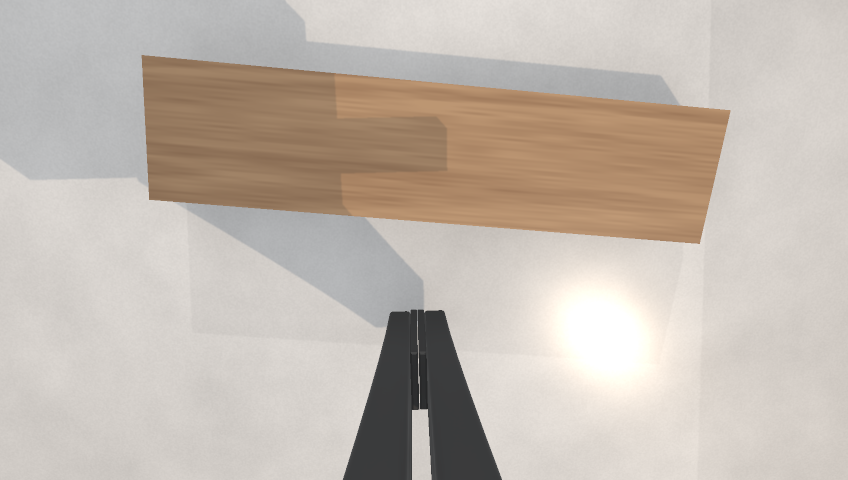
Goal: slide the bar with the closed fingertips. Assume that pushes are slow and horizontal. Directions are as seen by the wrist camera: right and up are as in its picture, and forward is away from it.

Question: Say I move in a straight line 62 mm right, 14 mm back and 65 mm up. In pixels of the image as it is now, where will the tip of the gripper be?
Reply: [632, 117]

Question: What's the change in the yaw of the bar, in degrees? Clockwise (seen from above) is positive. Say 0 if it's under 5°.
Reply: -25
